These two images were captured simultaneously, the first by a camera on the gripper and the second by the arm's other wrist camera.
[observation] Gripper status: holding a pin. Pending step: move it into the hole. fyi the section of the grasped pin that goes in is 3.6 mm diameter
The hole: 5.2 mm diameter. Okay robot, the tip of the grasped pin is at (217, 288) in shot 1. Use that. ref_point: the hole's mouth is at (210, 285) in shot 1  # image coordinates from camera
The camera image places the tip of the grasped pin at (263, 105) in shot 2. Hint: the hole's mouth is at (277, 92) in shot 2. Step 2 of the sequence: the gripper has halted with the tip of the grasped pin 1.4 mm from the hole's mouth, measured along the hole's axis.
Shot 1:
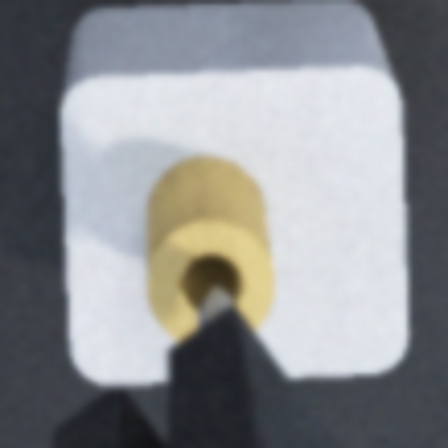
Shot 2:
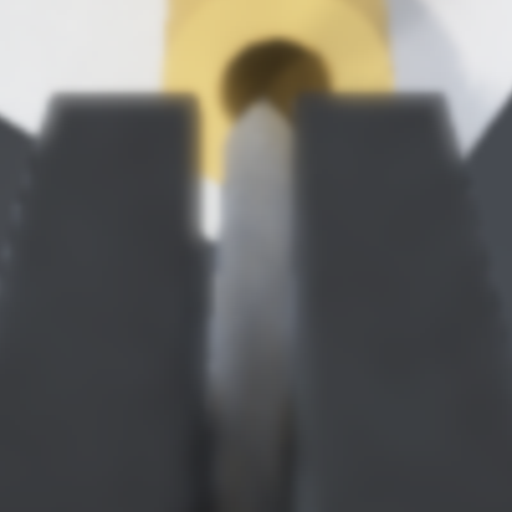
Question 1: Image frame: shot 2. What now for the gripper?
Move the pin 0.7 mm to the right. Then push it straight in.
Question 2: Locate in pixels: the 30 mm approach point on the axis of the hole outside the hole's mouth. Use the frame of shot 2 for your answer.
(280, 364)
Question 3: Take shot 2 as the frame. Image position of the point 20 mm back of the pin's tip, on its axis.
(257, 287)
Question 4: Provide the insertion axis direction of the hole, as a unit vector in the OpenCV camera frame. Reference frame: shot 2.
[-0.04, -0.46, 0.89]
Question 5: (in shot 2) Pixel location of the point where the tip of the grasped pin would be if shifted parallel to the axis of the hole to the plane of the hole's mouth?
(263, 94)
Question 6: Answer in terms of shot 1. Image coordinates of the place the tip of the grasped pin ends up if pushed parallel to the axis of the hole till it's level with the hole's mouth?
(216, 280)
